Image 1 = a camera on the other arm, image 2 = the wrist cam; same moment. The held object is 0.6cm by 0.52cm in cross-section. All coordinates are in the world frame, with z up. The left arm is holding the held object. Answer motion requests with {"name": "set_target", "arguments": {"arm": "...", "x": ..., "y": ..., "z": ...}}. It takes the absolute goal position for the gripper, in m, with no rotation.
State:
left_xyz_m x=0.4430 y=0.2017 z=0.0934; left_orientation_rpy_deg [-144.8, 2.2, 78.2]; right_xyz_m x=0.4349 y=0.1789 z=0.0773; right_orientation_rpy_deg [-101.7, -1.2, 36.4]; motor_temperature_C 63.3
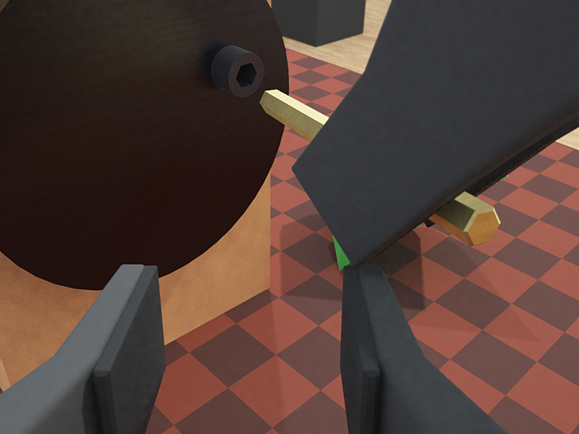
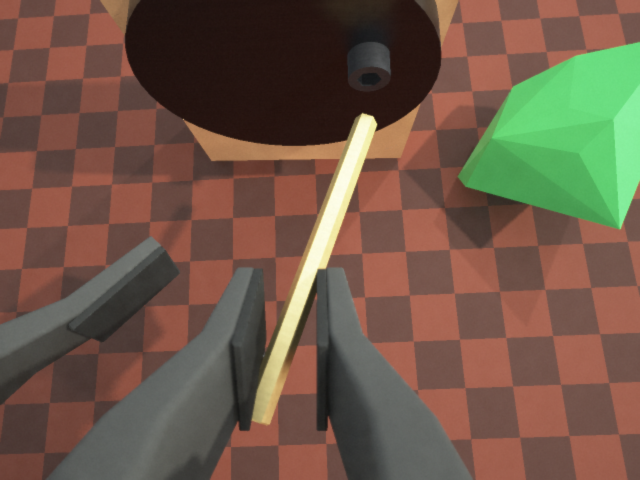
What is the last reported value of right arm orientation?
[-101.7, -1.2, 36.4]
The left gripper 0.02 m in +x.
{"name": "set_target", "arguments": {"arm": "left", "x": 0.4630, "y": 0.2017, "z": 0.0934}}
